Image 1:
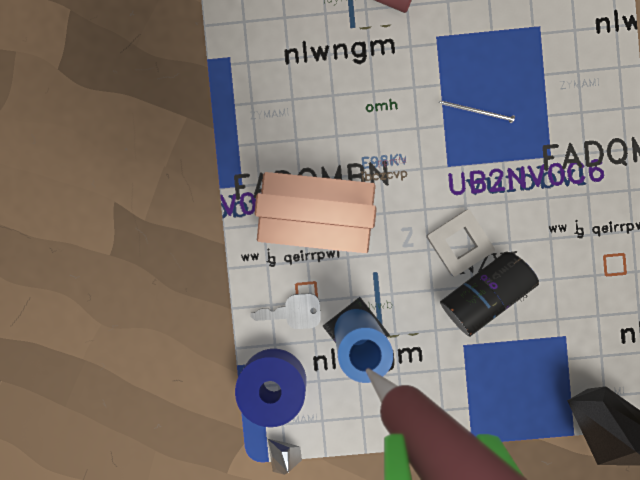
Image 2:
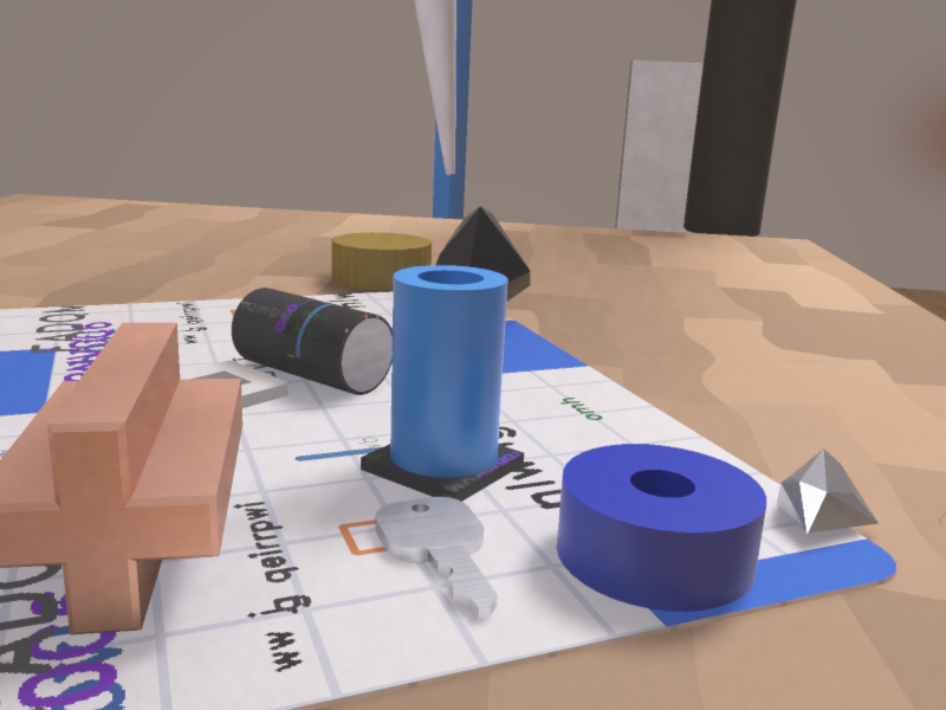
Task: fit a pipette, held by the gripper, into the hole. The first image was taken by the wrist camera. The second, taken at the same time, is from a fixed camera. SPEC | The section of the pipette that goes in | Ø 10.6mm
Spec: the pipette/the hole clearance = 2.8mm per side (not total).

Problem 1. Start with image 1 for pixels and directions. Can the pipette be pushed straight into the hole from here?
No. Tilt the pipette's rear end 8° to the left and 3° away from the viewer, pivoting on its tip. Then push it straight in.
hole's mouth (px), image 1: (365, 355)
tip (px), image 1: (368, 371)
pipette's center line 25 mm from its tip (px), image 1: (385, 389)
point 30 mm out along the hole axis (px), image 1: (374, 379)
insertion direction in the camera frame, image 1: [0.01, -0.02, 1.00]
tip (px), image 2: (450, 174)
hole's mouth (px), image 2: (450, 277)
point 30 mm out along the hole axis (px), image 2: (455, 150)
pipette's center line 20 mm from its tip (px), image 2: (442, 84)
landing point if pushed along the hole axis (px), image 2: (446, 278)
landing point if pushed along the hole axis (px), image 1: (361, 352)
